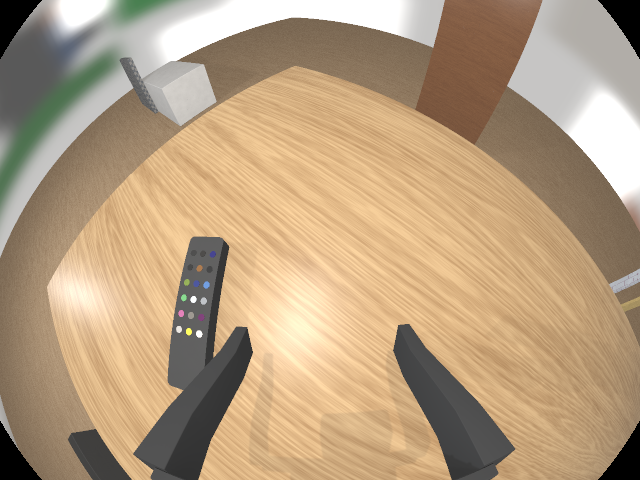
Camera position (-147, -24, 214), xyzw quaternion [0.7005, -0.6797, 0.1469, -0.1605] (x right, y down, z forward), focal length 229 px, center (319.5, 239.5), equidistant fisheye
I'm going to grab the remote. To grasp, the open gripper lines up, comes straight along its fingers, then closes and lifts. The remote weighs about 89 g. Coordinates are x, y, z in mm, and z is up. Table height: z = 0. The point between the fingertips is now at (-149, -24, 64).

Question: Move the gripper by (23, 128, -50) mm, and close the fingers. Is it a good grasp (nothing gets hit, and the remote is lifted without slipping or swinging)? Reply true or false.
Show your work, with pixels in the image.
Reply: Open fingertips: (156, 299) and (235, 307)
Their height above the table: 15 mm
Way in: clear.
The fingers overlap it by 12 mm from their tips.
Width at the pads: 42 mm
Once gripped, the pads press on it head-on.
Weight: about 89 g
Center of mass: (195, 312)
The pads can hold that.
Answer: true
